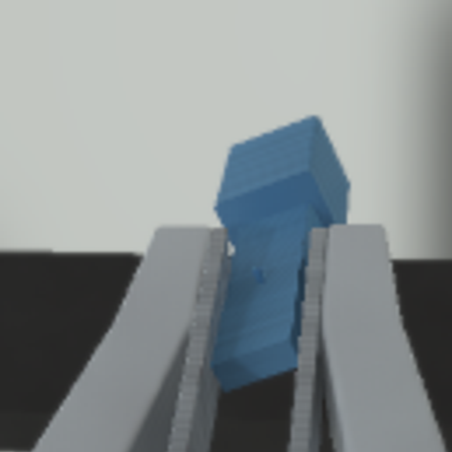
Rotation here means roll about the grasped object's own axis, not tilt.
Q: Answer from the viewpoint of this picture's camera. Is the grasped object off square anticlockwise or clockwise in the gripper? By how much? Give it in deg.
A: Anticlockwise, 21 degrees
